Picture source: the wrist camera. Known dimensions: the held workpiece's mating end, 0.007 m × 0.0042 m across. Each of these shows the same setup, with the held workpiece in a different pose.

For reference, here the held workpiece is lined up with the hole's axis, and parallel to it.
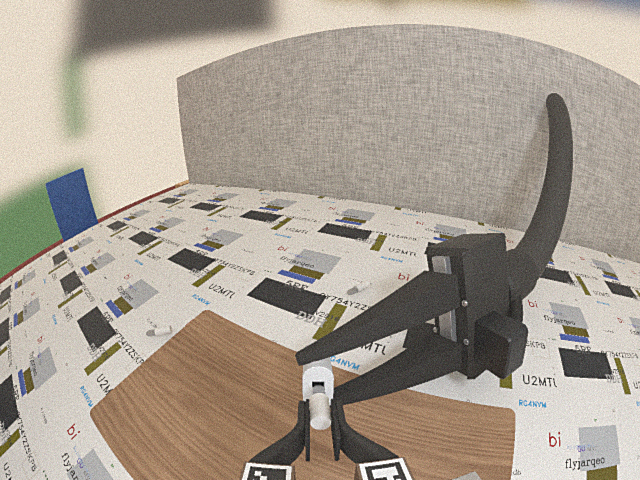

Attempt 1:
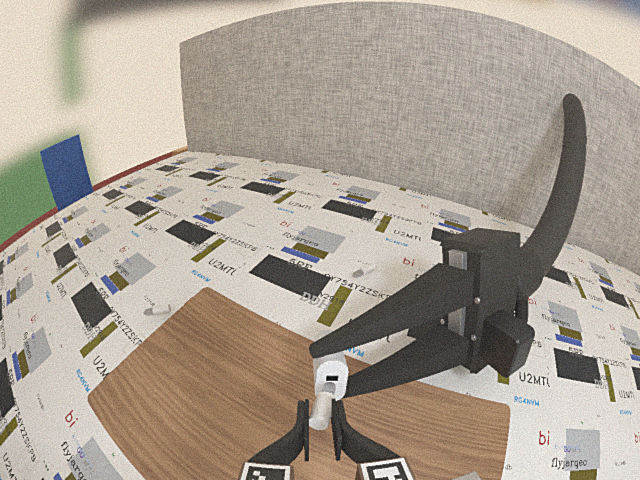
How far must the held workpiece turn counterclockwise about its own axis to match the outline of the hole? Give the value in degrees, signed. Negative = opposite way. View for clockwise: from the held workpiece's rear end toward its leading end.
-3

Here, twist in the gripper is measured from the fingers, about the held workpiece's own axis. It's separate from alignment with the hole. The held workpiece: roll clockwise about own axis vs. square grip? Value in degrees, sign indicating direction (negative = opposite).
0

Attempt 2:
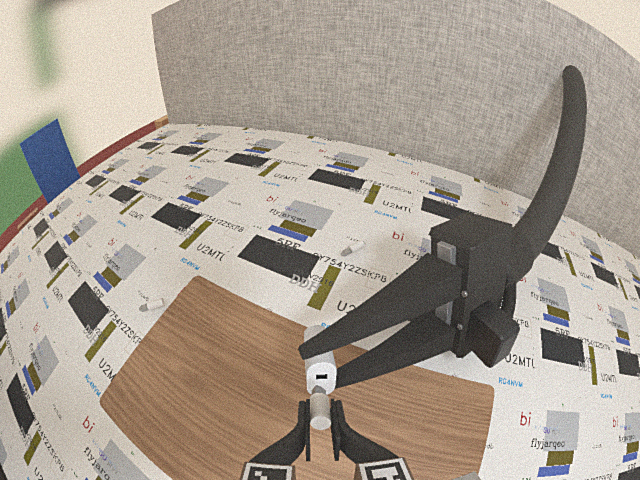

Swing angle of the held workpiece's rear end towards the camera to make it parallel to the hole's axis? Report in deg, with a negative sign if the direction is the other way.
-17

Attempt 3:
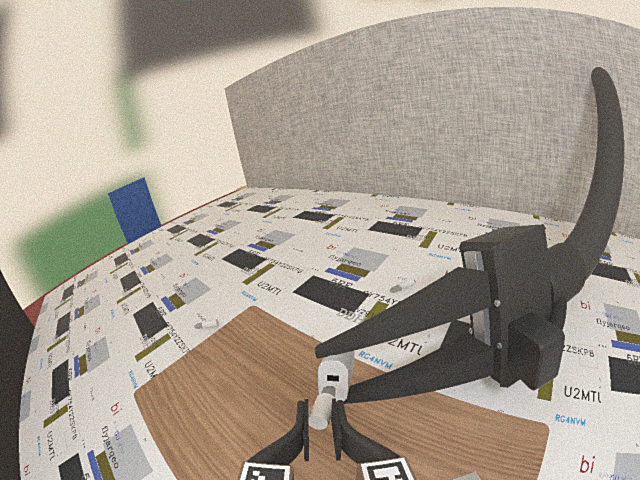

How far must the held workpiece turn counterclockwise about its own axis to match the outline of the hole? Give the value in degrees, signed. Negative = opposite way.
0

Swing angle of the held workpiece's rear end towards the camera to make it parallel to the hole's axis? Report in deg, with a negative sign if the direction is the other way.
0

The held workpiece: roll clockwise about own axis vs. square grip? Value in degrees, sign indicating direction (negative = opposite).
-1

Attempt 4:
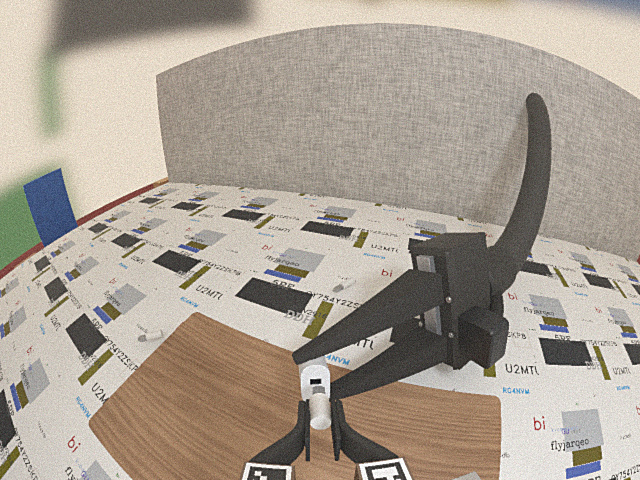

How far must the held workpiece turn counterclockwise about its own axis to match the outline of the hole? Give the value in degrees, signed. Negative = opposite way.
1

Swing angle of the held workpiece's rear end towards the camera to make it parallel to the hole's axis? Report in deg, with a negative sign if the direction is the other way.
-2

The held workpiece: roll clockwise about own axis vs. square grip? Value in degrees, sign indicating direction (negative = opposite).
0

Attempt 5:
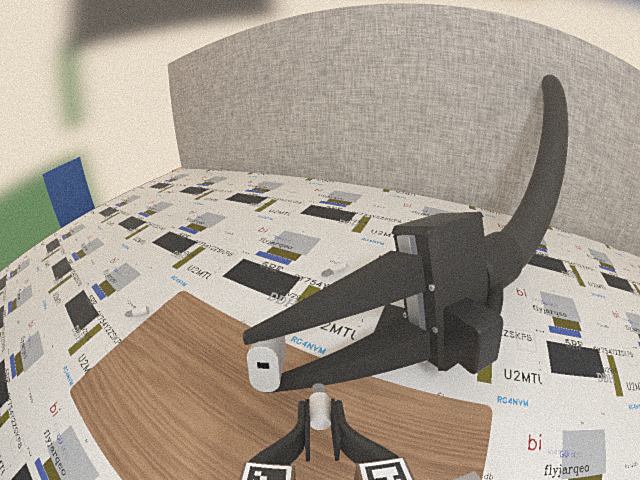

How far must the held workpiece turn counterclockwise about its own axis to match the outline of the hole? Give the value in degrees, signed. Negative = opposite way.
1

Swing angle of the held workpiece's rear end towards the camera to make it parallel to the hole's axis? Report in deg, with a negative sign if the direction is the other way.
0

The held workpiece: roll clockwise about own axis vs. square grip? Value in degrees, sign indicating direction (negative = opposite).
1

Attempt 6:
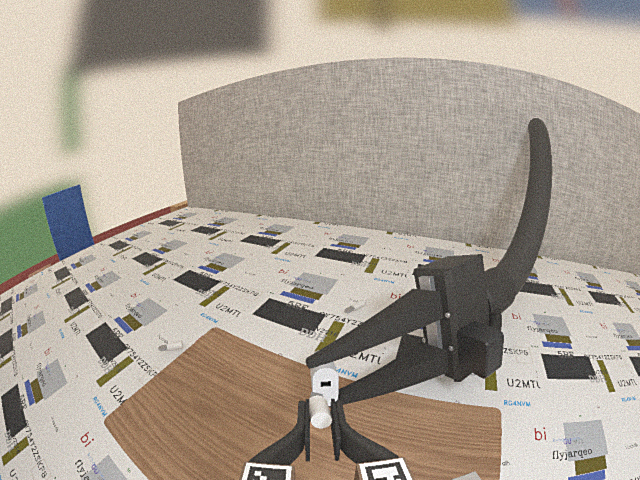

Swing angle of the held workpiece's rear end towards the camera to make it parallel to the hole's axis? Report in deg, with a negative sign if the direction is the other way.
-5

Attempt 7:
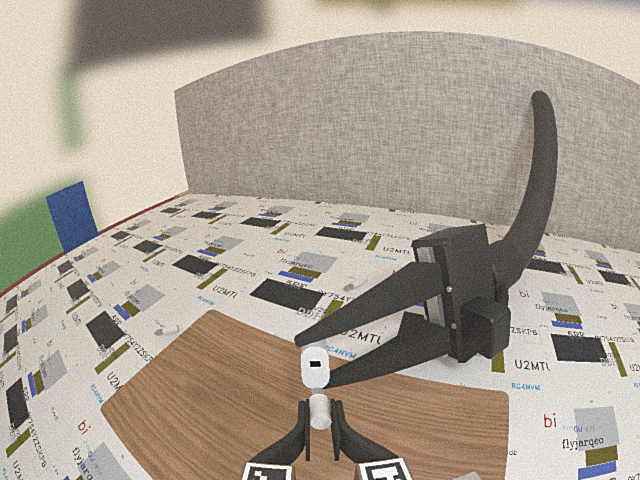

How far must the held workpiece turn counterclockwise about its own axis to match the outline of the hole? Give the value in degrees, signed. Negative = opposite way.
2

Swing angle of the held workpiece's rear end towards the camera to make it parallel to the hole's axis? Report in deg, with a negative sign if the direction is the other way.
-1

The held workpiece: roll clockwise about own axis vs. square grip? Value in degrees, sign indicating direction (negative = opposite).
0
